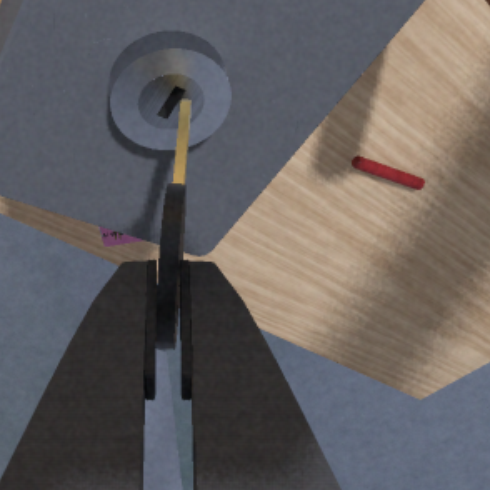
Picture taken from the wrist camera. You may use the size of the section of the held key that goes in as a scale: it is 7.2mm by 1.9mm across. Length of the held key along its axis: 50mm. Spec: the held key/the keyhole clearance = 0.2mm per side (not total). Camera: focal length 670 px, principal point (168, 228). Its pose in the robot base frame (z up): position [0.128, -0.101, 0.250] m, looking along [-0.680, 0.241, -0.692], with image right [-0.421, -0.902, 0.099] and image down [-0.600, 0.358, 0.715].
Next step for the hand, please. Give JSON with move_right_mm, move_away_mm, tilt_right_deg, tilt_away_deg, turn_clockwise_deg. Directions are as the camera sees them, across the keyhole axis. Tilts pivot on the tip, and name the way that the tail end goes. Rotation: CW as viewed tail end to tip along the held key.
{"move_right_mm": -2.9, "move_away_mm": -0.4, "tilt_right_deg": 12, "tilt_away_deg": -10, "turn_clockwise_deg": 30}

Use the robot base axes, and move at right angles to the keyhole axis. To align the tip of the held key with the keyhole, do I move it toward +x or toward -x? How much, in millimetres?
+x, 1.2 mm

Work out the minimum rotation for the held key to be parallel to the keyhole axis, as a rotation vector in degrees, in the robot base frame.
[14, 7, 0]

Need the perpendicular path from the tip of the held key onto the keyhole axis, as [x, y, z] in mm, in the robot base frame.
[1.2, 2.7, 0.0]

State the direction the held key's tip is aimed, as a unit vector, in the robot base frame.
[0.11, -0.25, -0.96]

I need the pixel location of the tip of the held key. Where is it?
(186, 103)

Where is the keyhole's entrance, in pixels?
(171, 102)

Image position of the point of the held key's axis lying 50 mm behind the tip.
(165, 339)

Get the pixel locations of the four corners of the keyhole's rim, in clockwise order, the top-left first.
(175, 85), (186, 90), (167, 119), (156, 114)

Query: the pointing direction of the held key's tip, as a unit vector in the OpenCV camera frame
[0.08, -0.84, 0.53]

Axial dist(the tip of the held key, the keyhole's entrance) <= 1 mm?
Yes

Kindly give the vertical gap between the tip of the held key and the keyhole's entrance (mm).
0.5 mm

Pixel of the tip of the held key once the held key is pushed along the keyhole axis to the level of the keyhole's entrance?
(186, 101)

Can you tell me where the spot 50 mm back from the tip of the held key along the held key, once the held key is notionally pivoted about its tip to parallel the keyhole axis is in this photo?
(226, 304)

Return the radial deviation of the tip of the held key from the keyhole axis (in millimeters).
2.9 mm

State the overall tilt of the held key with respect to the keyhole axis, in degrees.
16°
